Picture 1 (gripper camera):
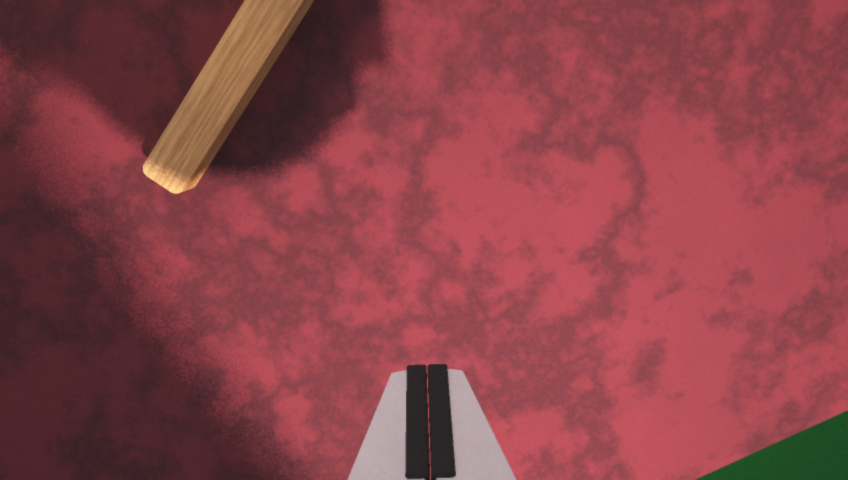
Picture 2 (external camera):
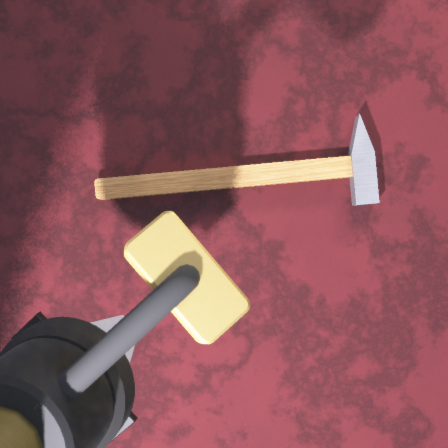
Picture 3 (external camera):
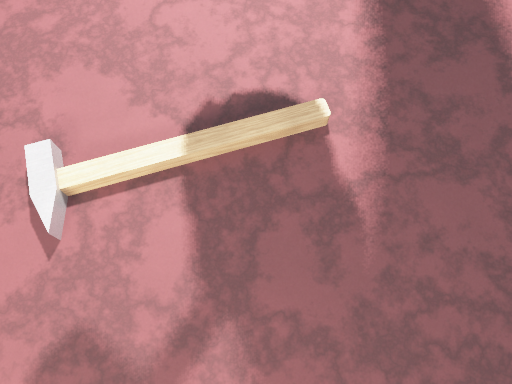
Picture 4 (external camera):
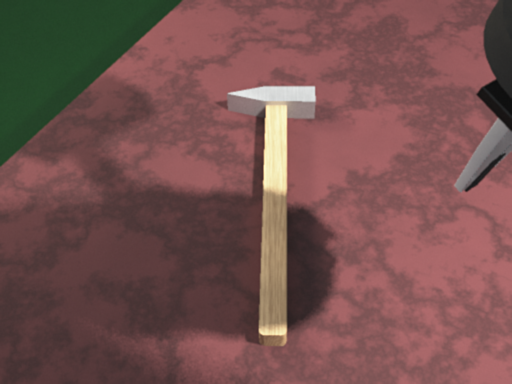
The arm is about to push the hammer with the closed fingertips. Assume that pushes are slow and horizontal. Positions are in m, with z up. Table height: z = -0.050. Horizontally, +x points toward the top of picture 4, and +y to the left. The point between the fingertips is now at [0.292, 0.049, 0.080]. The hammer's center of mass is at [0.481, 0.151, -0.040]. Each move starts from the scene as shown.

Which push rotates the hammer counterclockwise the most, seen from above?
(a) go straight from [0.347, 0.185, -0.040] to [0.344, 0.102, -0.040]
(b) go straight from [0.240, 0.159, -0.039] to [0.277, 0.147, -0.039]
(a)

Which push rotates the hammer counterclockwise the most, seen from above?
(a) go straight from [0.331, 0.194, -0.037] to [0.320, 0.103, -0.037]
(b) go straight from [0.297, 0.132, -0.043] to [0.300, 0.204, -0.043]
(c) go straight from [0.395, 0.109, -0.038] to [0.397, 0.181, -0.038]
(a)

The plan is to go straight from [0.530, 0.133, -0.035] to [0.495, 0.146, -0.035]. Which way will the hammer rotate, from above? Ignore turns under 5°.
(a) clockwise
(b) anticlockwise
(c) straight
c

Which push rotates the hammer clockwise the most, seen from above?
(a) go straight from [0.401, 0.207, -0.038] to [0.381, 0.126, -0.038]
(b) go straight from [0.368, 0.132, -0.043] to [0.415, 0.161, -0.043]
(b)
